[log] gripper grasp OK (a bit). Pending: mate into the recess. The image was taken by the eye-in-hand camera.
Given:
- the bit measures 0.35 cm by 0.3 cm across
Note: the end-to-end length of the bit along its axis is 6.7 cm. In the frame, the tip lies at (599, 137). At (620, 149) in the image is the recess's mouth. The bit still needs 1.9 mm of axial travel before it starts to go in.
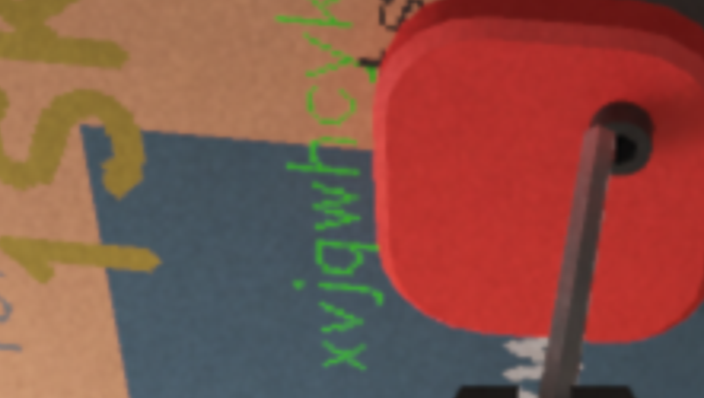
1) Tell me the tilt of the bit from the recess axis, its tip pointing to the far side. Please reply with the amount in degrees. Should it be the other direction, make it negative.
-8

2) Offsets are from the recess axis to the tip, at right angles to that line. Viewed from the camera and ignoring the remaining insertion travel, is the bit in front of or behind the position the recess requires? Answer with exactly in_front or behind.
in_front

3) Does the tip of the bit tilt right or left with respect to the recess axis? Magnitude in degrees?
Right, 3 deg

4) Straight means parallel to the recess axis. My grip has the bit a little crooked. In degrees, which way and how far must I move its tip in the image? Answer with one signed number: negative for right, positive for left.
3°

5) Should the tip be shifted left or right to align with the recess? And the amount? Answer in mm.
Right, 2 mm

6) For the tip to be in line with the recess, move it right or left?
Right
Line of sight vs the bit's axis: 41 deg
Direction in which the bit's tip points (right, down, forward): [0.13, -0.78, 0.61]
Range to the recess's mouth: 16.3 cm
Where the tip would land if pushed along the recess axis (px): (600, 126)
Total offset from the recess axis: 3 mm
